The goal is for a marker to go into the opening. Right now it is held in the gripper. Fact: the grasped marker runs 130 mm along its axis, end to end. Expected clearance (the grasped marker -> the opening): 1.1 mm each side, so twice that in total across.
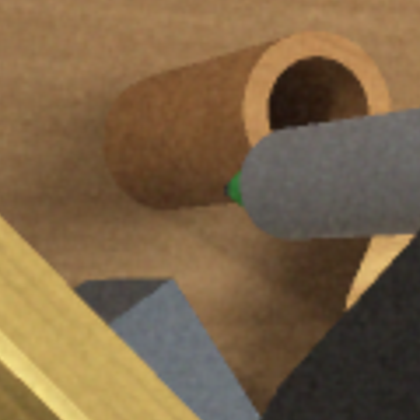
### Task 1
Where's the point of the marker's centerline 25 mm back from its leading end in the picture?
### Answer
(304, 182)
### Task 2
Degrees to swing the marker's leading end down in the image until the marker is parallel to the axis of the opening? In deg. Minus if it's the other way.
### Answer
1
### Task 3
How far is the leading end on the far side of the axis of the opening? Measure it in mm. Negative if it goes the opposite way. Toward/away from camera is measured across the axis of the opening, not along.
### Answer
-18.1
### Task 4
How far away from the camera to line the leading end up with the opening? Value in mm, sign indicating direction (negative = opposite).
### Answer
18.1
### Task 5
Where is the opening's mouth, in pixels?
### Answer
(319, 111)
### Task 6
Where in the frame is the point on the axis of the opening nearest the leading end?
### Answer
(324, 110)
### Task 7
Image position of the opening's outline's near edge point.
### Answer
(268, 119)
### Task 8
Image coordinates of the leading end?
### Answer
(228, 190)
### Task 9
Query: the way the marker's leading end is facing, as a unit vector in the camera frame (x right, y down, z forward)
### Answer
[-0.60, 0.13, 0.79]
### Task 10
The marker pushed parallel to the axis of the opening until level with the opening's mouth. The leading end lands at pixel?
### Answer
(222, 190)
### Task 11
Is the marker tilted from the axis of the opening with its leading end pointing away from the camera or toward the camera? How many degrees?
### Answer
1° toward
